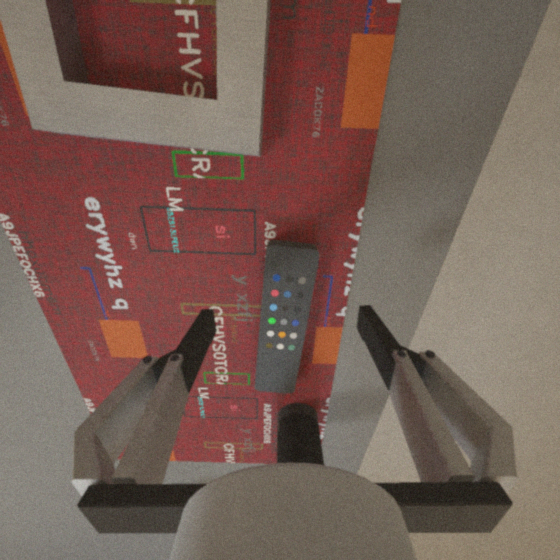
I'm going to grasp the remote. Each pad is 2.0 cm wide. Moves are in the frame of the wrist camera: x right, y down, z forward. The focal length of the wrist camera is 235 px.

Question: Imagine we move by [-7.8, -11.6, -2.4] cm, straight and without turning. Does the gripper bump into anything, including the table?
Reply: No.

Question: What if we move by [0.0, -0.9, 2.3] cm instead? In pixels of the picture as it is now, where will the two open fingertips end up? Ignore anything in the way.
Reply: [222, 305] and [348, 302]

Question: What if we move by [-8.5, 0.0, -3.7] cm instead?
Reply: [59, 330] and [237, 326]

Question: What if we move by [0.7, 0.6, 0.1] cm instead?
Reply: [224, 327] and [366, 324]

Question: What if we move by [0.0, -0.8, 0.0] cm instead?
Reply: [215, 308] and [357, 305]

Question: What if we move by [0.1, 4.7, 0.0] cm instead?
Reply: [216, 380] and [358, 378]

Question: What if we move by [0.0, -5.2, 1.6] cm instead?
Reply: [220, 254] and [351, 250]

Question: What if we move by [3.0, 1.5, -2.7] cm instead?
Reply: [249, 349] and [418, 346]

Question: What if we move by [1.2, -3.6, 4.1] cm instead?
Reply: [239, 274] and [355, 271]
